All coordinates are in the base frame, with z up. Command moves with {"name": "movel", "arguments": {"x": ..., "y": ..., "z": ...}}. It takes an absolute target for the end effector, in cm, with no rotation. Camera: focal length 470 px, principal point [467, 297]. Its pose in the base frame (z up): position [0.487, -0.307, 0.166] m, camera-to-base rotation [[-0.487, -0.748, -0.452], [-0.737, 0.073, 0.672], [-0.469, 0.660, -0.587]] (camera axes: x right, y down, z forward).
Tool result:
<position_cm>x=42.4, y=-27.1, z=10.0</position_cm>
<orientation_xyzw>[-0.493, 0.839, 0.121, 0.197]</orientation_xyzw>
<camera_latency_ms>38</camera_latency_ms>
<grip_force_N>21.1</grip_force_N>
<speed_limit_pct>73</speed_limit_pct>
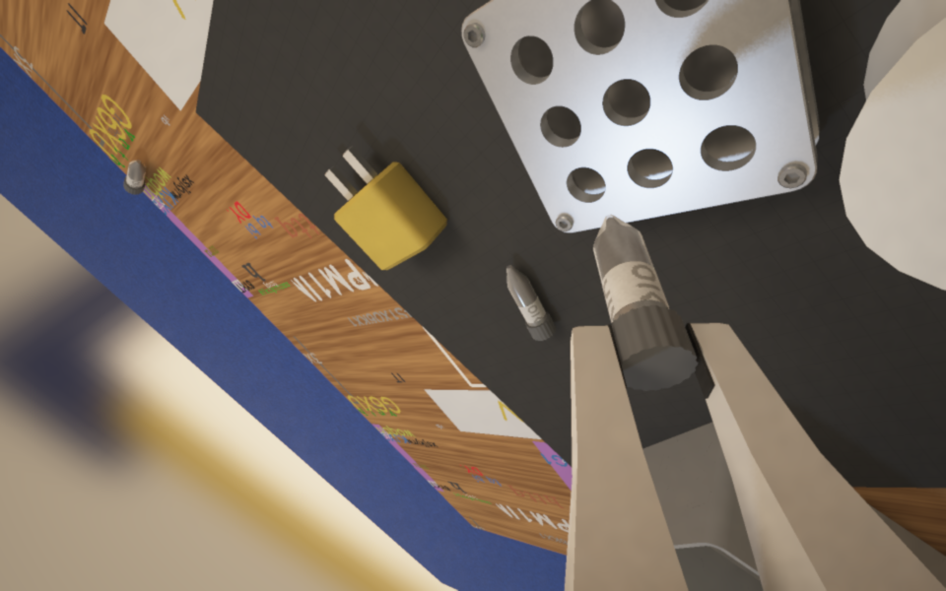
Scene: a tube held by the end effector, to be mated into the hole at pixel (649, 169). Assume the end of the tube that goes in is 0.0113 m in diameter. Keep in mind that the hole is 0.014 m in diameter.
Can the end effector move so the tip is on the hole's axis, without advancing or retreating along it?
{"name": "movel", "arguments": {"x": 41.6, "y": -26.9, "z": 10.0}}
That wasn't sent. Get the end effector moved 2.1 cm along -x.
{"name": "movel", "arguments": {"x": 40.3, "y": -27.1, "z": 10.0}}
